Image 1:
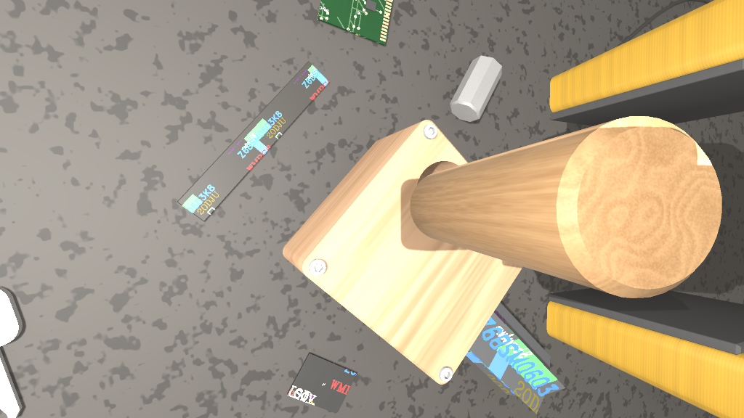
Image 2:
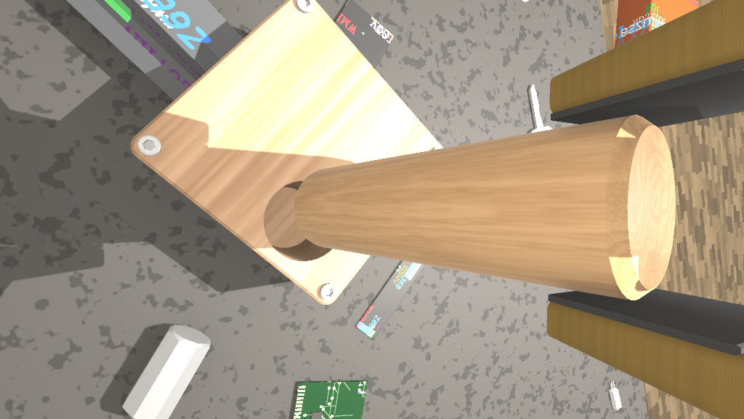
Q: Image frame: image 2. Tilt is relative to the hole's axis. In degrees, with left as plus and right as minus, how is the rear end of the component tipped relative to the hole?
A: -15.0°
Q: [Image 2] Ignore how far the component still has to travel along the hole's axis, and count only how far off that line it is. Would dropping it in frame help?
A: Yes
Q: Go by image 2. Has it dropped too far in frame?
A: No
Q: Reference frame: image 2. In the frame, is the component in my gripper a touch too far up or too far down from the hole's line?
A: up
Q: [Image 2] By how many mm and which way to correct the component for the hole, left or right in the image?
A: 6.9 mm left
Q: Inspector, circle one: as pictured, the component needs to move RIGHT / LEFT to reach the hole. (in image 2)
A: Left
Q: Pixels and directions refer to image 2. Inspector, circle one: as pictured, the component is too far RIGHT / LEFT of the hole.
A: Right
